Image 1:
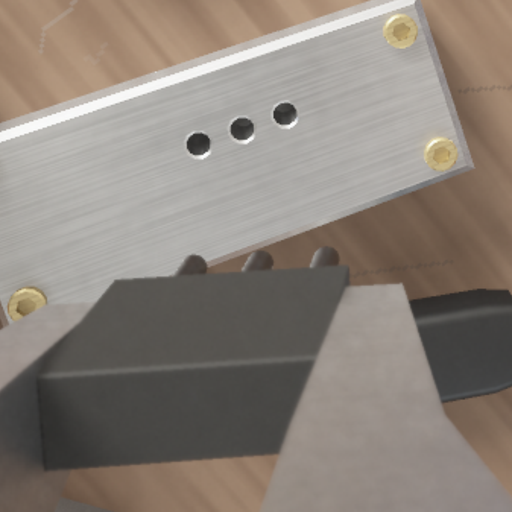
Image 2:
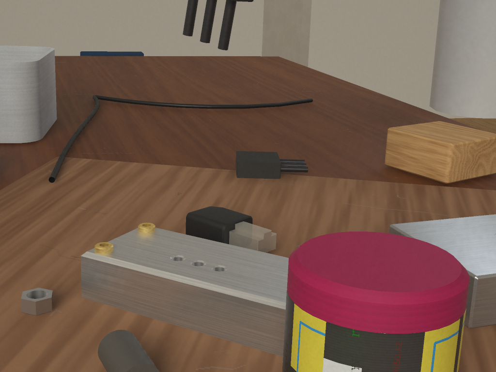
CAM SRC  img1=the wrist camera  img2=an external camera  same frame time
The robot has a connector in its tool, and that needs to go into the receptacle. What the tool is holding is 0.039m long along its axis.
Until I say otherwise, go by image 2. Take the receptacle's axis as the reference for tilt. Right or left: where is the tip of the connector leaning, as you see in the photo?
left
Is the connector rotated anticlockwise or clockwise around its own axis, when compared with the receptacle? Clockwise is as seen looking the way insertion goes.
clockwise
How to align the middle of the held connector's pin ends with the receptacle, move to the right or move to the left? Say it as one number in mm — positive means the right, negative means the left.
-0.6
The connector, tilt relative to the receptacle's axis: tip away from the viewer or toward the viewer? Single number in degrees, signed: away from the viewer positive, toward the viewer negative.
6
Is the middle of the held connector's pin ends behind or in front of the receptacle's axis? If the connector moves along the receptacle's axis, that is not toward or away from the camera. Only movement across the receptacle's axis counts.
behind
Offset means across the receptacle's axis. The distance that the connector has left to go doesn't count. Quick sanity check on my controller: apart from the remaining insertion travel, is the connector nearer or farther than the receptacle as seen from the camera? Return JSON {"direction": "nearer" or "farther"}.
{"direction": "farther"}
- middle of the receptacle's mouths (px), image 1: (242, 129)
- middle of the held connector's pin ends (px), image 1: (260, 262)
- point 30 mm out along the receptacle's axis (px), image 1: (239, 164)
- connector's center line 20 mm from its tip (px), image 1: (227, 328)
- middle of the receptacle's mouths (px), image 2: (198, 263)
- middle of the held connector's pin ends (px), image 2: (204, 41)
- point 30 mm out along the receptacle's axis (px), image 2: (200, 174)
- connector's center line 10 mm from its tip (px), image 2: (210, 9)
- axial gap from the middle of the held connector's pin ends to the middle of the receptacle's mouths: 71.1 mm
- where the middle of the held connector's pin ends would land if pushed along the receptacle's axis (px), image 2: (200, 257)
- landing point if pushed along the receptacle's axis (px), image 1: (261, 148)
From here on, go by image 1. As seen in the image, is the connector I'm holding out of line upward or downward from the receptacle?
downward
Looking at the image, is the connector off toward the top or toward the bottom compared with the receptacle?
It's off toward the bottom of the image.
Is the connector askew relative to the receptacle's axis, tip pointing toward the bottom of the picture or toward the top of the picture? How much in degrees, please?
up, 3 degrees
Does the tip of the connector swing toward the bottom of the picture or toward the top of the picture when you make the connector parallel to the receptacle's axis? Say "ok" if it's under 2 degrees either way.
down
